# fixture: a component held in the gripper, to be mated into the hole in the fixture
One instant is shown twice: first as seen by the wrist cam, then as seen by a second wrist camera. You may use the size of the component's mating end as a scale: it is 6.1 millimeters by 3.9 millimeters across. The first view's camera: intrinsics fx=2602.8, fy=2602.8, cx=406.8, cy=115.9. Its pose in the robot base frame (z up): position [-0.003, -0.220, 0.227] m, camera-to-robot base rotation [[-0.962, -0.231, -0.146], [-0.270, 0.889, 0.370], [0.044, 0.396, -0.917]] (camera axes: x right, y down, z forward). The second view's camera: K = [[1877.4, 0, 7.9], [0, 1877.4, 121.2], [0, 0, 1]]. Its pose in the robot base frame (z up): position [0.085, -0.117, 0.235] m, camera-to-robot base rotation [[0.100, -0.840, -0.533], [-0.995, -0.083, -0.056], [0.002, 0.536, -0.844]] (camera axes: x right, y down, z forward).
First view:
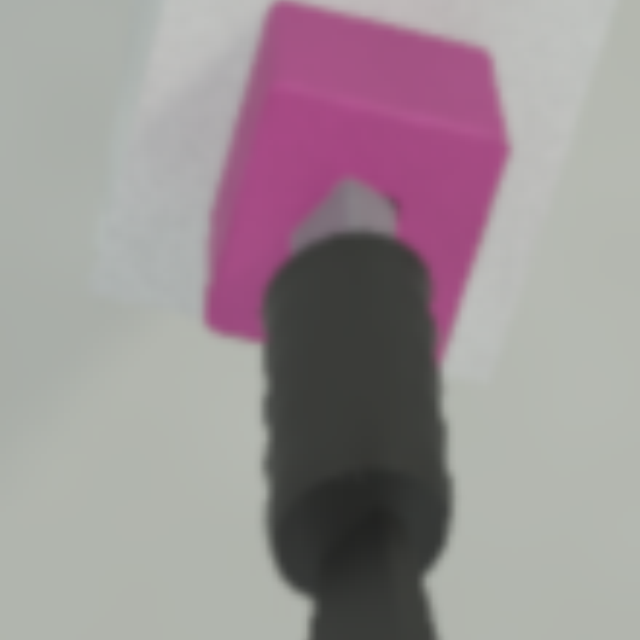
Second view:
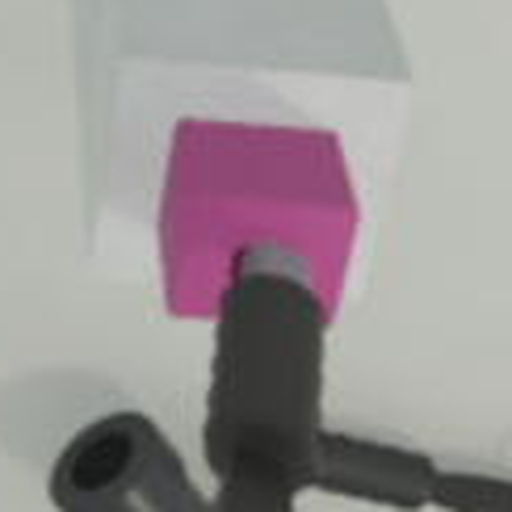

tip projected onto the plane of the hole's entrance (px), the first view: [341, 216]

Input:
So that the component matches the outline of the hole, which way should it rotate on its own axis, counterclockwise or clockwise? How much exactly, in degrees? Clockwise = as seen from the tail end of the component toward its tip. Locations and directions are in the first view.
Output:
23° counterclockwise

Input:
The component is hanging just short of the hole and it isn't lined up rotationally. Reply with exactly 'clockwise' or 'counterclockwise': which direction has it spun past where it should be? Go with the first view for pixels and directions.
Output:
clockwise
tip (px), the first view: [341, 221]
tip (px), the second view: [277, 261]
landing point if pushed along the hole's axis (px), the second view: [276, 257]
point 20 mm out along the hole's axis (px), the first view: [365, 400]
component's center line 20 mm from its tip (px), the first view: [354, 438]
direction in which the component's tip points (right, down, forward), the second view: [0.17, -0.56, 0.81]
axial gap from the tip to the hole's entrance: 0.7 mm
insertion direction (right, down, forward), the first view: [-0.04, -0.40, 0.92]
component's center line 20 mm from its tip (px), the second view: [264, 399]
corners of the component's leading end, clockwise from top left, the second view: [262, 234], [314, 263], [292, 288], [240, 259]
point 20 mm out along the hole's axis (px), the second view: [288, 398]
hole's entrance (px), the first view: [355, 238]

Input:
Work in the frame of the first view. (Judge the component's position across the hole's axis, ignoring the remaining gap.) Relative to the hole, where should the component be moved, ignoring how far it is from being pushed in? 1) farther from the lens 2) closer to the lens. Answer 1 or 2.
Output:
1

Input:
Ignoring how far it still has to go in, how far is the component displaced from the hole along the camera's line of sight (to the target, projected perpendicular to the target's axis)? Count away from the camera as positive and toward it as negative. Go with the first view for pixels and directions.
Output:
-1.5 mm
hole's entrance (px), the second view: [262, 266]

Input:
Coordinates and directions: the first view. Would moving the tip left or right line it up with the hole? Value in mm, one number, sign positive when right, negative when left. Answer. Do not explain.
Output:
+0.8

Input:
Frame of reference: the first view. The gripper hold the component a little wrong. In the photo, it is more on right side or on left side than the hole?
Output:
Left side

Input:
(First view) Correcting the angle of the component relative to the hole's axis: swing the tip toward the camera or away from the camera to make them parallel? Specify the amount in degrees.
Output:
10° away

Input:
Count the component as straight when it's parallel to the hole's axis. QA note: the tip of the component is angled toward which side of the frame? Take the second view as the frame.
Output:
Right

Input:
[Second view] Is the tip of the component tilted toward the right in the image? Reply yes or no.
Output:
yes

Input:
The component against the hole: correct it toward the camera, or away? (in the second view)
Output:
away

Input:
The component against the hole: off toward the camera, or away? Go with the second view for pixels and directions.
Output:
toward the camera
